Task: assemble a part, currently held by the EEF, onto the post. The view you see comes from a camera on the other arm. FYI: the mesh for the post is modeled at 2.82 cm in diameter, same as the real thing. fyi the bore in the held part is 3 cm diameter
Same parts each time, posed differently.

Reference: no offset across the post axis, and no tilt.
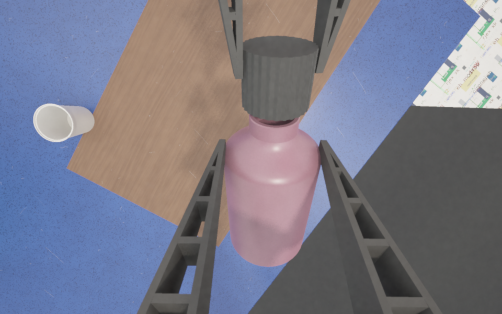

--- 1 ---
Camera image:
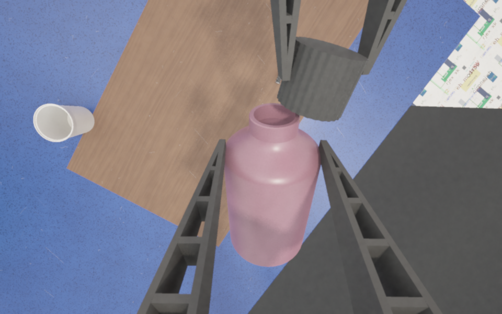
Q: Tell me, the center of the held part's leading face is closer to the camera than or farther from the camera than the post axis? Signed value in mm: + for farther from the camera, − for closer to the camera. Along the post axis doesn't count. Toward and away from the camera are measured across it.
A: +4
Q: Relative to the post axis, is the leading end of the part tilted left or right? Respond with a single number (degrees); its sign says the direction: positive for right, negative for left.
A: -12
